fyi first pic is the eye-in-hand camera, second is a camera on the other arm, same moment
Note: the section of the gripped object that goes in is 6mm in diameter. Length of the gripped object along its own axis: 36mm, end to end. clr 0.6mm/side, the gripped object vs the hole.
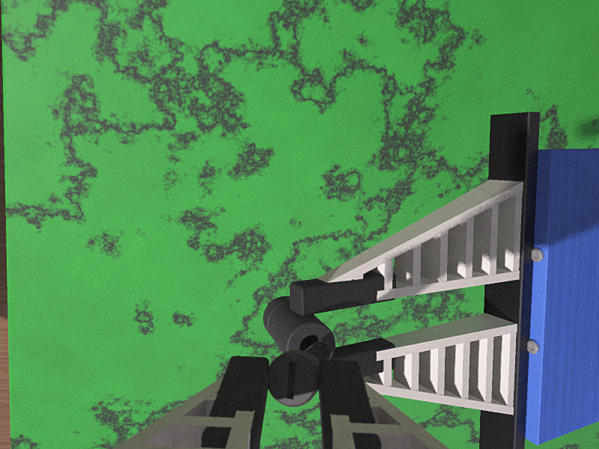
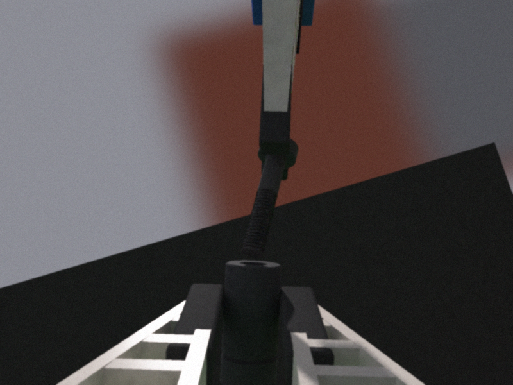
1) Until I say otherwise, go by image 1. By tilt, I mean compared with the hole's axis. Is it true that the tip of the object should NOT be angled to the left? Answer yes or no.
no

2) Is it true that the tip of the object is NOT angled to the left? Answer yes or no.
yes

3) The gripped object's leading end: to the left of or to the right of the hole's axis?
right

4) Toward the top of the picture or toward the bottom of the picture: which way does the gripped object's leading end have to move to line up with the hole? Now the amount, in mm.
1 mm up

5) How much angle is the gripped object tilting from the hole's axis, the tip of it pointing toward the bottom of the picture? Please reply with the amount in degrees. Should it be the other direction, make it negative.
11
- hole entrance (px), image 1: (311,347)
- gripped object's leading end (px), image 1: (320,352)
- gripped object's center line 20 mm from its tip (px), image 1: (306,366)
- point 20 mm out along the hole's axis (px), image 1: (336,374)
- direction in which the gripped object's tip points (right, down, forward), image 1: [0.21, 0.07, 0.97]
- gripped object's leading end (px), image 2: (251,253)
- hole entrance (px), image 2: (253,263)
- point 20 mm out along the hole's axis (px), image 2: (257,187)
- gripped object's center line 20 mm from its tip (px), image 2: (268,188)
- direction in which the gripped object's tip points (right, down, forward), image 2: [-0.23, 0.83, -0.51]
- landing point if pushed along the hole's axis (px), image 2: (251,264)
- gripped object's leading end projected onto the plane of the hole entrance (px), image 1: (317,348)

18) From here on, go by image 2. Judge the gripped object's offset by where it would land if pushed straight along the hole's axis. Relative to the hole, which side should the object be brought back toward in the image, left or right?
Right

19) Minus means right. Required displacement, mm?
-1 mm
